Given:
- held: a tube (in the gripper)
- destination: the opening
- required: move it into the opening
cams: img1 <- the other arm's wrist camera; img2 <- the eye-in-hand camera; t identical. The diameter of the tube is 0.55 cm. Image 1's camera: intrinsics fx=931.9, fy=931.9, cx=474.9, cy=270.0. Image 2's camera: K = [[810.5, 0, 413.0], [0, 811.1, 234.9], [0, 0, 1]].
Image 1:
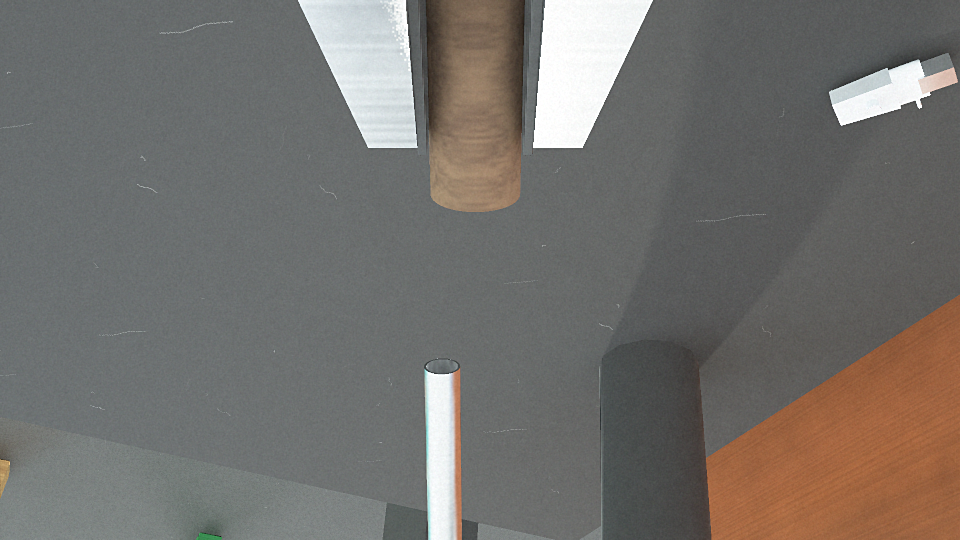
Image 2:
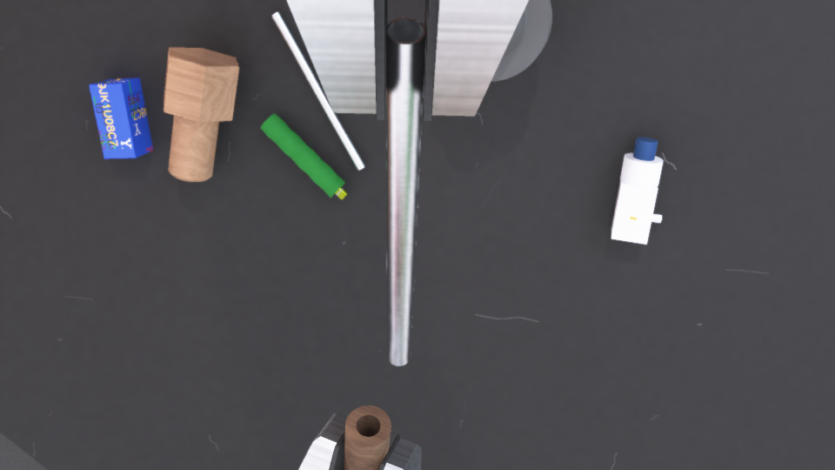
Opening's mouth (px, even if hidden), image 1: (475, 193)
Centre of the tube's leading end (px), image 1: (442, 366)
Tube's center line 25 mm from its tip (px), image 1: (444, 506)
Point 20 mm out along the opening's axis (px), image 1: (475, 322)
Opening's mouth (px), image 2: (368, 425)
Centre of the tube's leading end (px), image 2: (398, 355)
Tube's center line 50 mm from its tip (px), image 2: (401, 229)
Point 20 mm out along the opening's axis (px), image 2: (371, 383)
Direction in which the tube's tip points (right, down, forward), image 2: [-0.02, 0.58, 0.81]
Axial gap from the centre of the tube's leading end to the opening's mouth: 30.0 mm
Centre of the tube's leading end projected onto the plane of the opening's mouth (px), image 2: (391, 421)
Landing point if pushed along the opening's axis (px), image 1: (438, 182)
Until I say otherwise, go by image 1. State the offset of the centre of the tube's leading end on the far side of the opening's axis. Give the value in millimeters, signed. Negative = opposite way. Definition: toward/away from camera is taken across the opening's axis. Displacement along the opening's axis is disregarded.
3.8
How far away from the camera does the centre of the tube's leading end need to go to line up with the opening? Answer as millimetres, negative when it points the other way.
-3.8
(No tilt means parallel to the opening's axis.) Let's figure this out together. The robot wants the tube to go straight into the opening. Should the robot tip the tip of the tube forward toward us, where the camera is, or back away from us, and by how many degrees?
Forward toward us, 7.9 degrees.
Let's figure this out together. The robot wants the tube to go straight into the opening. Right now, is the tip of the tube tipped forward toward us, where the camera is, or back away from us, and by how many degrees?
Back away from us, 7.9 degrees.
